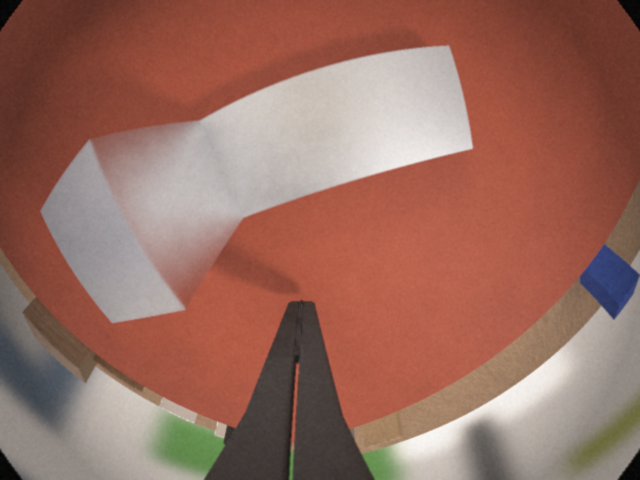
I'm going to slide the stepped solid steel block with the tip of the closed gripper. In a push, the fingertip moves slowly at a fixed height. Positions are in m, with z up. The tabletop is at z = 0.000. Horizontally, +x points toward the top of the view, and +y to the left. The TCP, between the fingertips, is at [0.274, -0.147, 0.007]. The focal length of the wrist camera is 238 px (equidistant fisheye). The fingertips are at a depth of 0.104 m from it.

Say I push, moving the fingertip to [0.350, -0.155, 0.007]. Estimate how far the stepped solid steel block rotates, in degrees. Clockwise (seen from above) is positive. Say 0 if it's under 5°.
-29

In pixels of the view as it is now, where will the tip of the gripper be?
[318, 121]

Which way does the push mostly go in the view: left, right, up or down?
up

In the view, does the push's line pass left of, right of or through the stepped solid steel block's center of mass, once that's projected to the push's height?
Right of it
